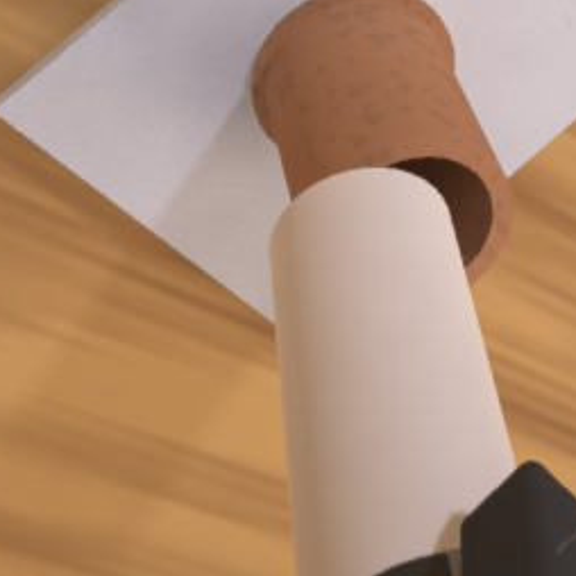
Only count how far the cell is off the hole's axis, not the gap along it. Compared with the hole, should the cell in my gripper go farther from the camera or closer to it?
It should go farther from the camera.

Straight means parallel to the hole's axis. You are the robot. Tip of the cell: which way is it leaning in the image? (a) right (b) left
a

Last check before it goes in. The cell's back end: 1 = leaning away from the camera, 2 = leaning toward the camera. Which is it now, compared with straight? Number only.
1

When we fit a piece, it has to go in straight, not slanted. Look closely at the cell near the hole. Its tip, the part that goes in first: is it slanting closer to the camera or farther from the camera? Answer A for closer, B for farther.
A

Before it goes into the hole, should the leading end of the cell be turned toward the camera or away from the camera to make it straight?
away

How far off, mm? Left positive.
6.0 mm
